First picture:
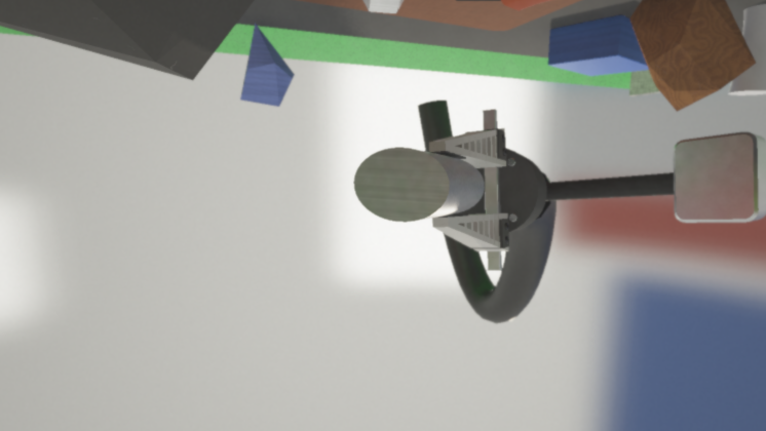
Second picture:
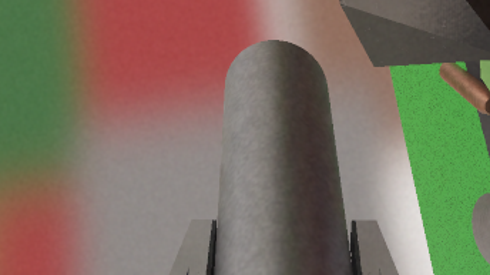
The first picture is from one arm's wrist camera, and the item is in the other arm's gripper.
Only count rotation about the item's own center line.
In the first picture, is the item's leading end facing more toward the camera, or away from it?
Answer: toward
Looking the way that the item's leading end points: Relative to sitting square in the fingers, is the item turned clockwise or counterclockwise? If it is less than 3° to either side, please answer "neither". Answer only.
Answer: counterclockwise
